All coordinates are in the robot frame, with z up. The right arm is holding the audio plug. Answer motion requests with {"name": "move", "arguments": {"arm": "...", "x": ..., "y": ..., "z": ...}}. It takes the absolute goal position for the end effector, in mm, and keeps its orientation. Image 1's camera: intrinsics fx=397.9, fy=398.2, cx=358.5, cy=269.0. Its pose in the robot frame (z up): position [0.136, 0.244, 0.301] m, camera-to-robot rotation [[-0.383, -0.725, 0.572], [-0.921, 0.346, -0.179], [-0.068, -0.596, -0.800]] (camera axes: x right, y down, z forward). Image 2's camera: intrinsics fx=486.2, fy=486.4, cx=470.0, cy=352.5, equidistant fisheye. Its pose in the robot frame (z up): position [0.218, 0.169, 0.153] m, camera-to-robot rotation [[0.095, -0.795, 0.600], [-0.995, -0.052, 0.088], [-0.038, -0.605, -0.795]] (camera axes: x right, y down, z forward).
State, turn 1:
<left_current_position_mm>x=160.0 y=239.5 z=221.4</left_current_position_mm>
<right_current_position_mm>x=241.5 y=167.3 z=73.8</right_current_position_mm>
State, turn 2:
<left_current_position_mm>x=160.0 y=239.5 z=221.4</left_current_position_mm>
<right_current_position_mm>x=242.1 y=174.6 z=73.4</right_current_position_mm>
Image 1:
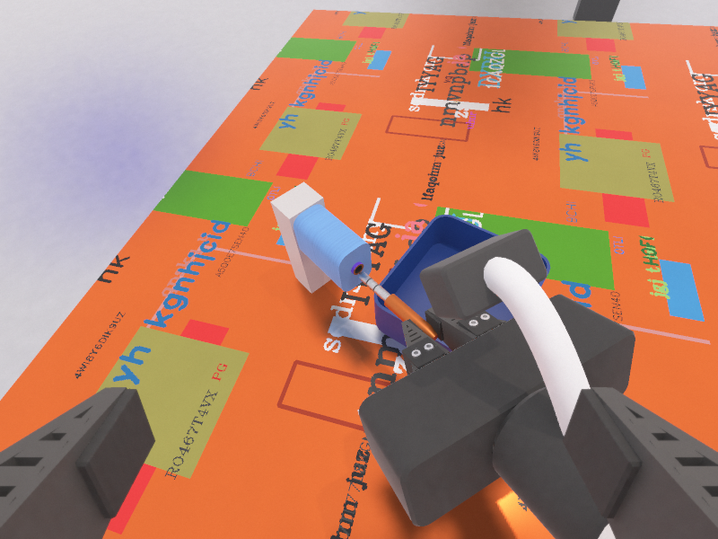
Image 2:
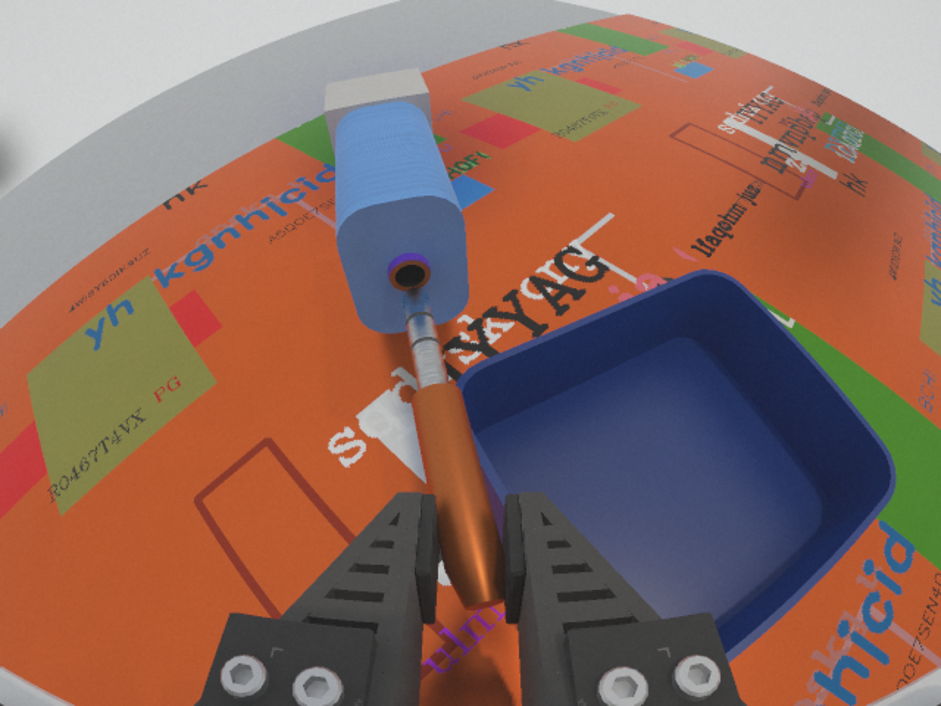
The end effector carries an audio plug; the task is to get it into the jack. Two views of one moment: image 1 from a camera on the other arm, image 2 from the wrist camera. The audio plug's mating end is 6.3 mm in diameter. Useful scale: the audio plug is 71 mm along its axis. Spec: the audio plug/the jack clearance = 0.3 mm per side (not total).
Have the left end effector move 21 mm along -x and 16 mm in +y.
{"name": "move", "arguments": {"arm": "left", "x": 139.0, "y": 255.5, "z": 221.4}}
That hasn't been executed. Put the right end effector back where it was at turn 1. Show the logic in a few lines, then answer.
Now at x=242.1 y=174.6 z=73.4
Move by x=-0.6 y=-7.3 z=0.4
x: 242.1 - 0.6 = 241.5
y: 174.6 - 7.3 = 167.3
z: 73.4 + 0.4 = 73.8
=> {"name": "move", "arguments": {"arm": "right", "x": 241.5, "y": 167.3, "z": 73.8}}
